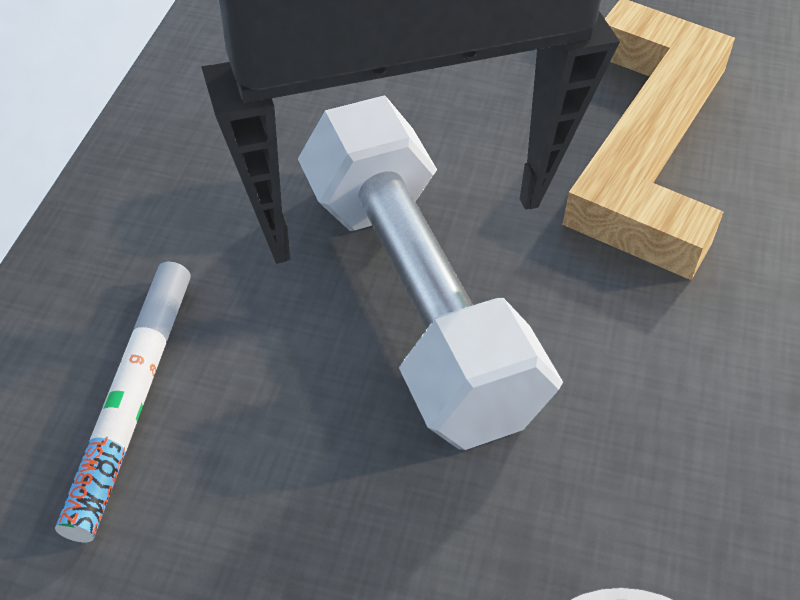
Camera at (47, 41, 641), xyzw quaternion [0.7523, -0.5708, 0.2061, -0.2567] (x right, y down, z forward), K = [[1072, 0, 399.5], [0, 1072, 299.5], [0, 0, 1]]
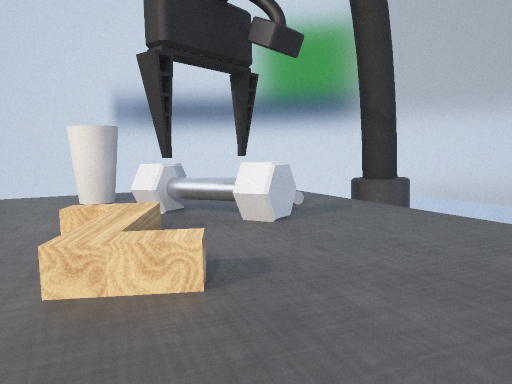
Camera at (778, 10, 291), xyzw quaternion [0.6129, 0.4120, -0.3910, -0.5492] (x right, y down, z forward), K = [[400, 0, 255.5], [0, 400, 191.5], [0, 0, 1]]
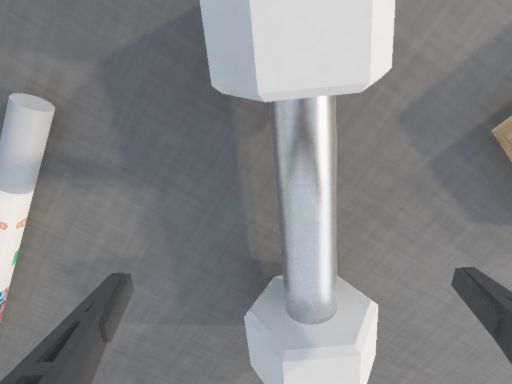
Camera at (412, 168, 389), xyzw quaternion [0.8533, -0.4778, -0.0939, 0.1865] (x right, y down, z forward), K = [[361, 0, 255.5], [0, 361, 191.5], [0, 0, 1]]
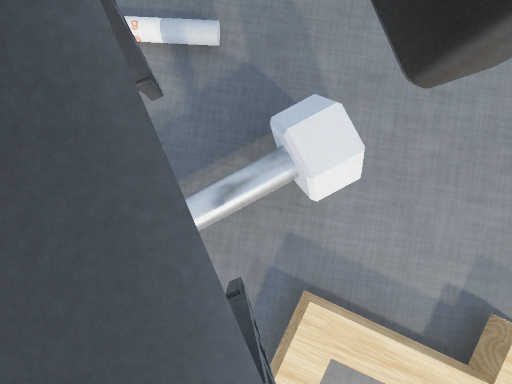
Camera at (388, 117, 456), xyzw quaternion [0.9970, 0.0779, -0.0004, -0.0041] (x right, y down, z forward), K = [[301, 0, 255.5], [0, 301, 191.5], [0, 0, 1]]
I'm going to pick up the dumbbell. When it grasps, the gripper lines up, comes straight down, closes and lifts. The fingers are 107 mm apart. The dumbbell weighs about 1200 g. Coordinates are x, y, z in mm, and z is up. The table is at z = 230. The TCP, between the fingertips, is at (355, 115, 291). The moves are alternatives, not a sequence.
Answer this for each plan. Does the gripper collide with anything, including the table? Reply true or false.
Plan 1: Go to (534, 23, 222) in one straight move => true
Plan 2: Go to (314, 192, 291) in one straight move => false
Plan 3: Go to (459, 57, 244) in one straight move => true
